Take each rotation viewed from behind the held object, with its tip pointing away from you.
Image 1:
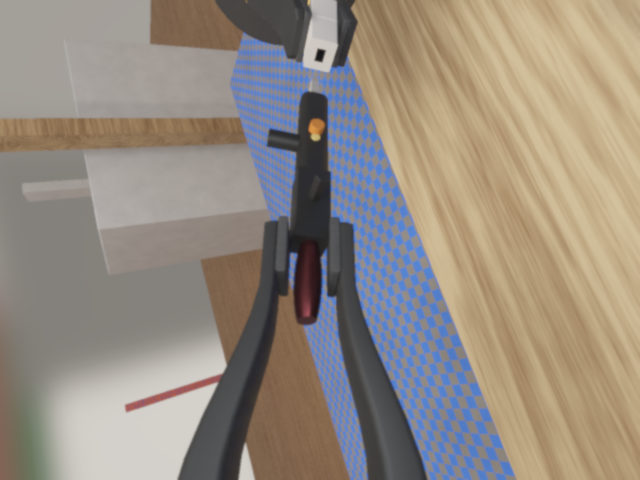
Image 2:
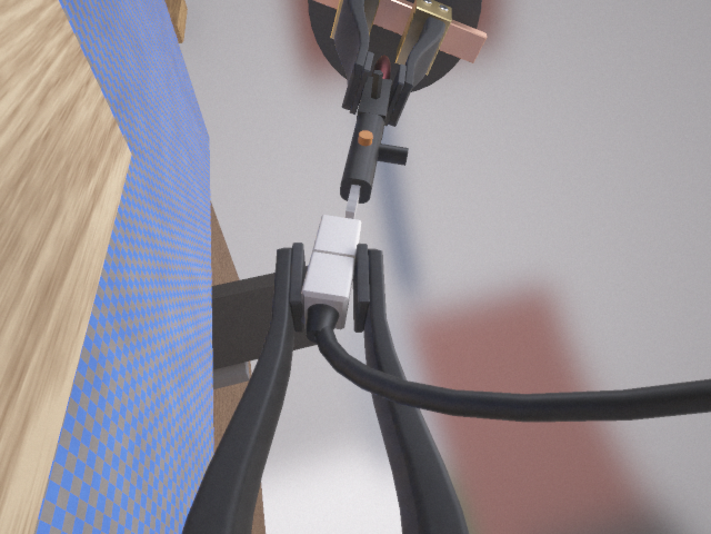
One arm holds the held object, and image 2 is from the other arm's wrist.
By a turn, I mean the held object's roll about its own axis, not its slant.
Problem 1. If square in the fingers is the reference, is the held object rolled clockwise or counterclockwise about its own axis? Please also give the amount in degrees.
Clockwise, 12°
